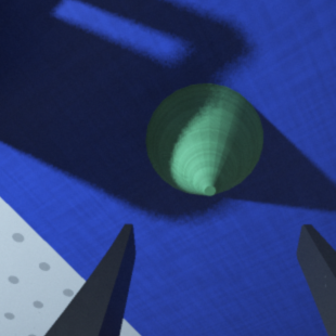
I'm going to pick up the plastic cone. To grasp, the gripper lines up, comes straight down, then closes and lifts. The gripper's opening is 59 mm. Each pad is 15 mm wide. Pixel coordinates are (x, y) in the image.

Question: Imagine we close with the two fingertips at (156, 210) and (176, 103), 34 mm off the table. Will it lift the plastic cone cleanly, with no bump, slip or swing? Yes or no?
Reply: No
